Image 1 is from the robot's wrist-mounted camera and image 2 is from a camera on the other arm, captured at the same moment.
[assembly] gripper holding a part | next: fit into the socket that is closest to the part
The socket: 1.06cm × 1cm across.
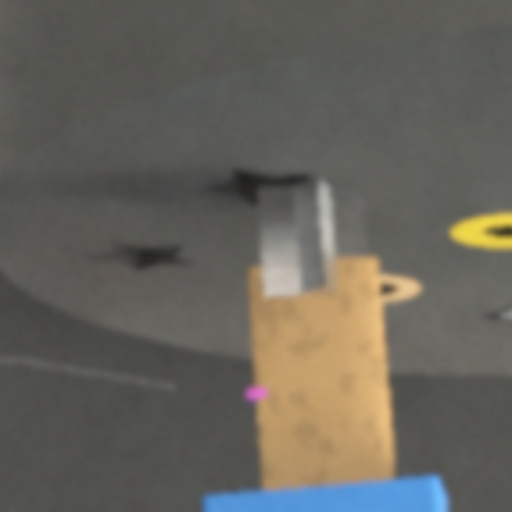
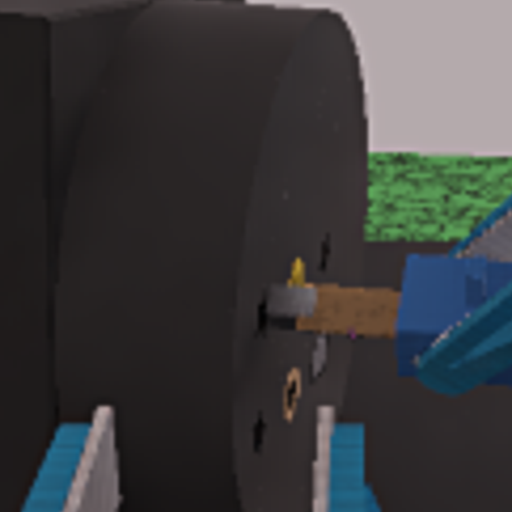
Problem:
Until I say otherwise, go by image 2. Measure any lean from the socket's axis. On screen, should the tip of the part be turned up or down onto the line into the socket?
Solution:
up
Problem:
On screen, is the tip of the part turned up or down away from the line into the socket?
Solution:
down
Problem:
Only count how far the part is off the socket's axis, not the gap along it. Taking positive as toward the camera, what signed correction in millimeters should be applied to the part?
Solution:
+2.5 mm
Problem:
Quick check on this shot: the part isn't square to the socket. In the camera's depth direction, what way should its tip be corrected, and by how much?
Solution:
Away from the camera, 3°
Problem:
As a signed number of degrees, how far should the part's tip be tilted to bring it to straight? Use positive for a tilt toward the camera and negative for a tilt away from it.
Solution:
-3°
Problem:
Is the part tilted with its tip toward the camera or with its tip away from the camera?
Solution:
It's tilted 3° with its tip toward the camera.
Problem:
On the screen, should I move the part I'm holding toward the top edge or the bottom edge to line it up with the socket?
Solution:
bottom
